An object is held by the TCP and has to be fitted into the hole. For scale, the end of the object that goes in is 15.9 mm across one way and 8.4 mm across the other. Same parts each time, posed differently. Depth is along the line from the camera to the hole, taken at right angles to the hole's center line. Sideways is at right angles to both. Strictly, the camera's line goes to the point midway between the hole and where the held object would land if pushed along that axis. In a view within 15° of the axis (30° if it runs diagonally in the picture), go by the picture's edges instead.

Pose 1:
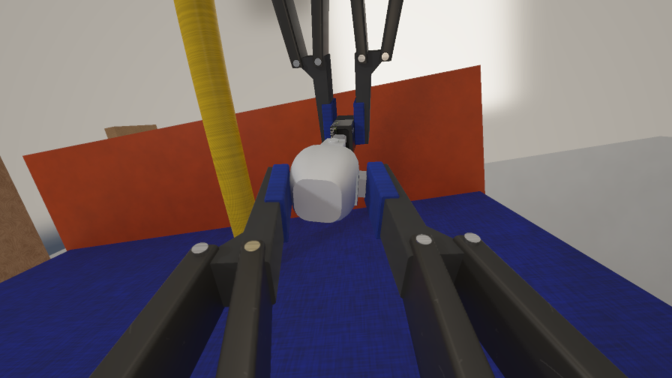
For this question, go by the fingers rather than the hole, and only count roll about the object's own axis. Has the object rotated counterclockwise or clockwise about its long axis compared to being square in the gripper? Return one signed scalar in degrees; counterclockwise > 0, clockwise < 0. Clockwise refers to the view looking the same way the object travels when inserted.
0.0
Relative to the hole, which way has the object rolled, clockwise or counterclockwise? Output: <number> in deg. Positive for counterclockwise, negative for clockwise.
-4.5

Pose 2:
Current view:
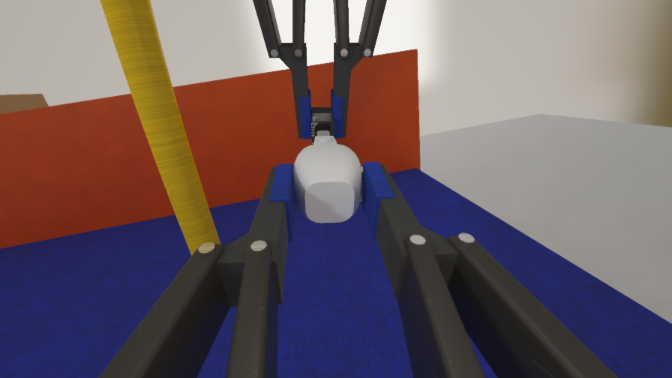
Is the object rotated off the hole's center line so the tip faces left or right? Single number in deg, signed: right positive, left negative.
0.0
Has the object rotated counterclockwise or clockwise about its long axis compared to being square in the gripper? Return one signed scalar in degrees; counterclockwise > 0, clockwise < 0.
0.0
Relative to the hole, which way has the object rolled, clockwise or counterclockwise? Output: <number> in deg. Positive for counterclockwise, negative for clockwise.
0.0

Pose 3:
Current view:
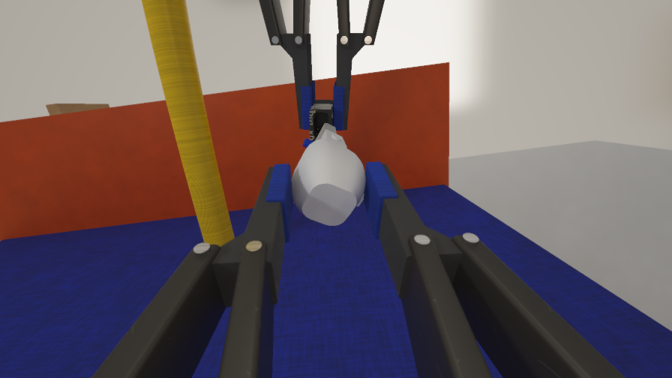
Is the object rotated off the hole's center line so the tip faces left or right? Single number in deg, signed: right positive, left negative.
-8.8
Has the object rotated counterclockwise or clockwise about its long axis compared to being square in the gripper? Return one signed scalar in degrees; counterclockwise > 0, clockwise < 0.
-27.5
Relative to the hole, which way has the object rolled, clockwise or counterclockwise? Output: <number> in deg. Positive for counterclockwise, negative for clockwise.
-27.9

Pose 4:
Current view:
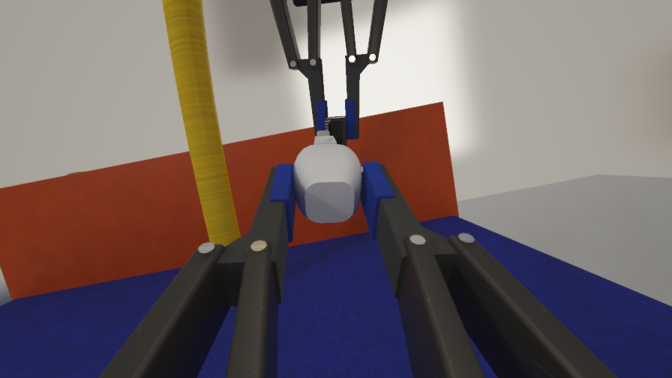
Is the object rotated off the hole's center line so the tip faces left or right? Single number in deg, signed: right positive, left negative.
-7.2
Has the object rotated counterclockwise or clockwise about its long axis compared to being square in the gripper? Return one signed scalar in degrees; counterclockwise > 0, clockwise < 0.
0.0
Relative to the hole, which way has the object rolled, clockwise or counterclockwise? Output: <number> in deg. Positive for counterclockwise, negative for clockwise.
-3.9

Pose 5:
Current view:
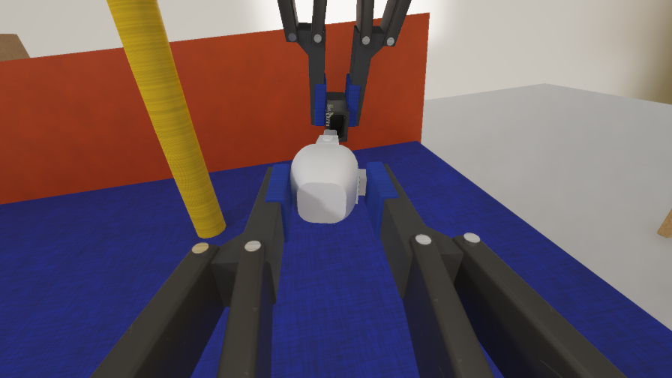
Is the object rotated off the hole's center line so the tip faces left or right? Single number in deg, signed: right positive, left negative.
5.1
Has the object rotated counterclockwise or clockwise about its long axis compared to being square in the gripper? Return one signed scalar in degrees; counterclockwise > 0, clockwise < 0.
-0.4
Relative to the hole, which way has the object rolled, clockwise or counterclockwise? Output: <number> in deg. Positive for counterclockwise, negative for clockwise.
2.3
